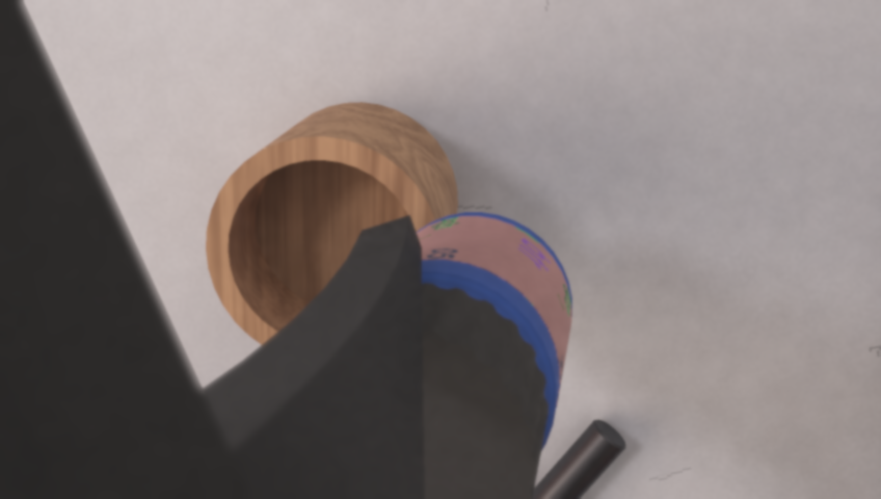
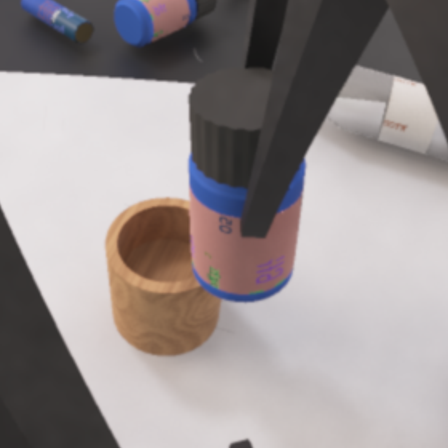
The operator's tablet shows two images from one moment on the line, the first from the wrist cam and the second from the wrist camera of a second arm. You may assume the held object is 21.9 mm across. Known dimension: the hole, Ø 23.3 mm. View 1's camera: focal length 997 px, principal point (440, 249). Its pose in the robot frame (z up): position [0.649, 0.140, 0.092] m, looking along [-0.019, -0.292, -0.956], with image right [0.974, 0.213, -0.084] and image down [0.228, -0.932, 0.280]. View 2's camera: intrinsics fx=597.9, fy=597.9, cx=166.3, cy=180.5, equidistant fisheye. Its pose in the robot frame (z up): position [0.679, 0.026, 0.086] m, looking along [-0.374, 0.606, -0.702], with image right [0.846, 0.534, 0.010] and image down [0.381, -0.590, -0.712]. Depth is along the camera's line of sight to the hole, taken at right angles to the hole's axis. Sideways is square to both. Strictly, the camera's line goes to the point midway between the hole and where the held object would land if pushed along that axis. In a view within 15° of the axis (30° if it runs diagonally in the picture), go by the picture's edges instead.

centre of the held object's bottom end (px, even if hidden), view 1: (479, 301)
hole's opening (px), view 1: (322, 255)
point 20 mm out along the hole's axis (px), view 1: (283, 311)
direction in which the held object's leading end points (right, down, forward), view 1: [0.18, -0.22, 0.96]
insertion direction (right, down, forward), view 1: [0.08, -0.28, 0.96]
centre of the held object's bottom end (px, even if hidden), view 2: (242, 269)
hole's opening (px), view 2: (166, 241)
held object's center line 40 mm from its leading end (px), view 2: (248, 114)
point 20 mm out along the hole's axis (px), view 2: (167, 180)
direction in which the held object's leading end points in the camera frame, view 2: [0.06, 0.77, 0.63]
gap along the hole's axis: 3.2 mm
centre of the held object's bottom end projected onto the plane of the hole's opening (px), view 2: (241, 278)
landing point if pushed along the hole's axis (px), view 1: (480, 292)
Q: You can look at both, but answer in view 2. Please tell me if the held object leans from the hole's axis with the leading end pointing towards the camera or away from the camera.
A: towards
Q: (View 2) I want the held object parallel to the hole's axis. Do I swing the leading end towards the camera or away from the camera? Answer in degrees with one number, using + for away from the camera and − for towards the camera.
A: 4.7
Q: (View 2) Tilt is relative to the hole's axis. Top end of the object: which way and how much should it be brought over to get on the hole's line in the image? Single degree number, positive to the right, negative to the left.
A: 4.4°
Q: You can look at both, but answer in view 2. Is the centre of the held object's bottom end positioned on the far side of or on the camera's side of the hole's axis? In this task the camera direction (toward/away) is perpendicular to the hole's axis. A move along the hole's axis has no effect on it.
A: camera's side
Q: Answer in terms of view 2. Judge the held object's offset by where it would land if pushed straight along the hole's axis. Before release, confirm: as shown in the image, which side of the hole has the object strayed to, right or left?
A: Right
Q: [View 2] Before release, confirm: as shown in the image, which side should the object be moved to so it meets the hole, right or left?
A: Left
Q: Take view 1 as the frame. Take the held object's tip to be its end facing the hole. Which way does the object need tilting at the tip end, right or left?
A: Left
